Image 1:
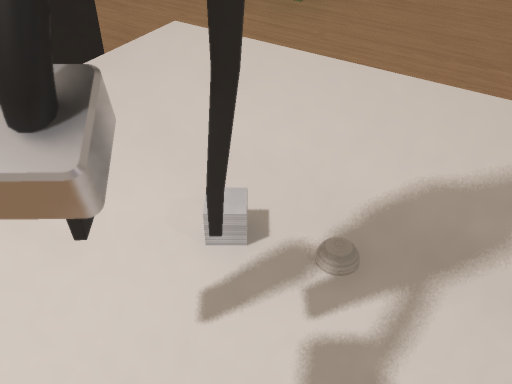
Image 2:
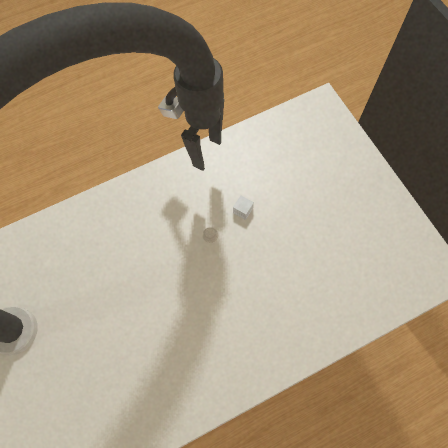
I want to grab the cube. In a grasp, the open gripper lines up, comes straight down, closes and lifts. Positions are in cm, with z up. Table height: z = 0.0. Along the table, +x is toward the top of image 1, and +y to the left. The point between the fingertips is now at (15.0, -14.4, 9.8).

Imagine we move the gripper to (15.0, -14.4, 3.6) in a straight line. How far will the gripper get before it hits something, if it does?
All the way
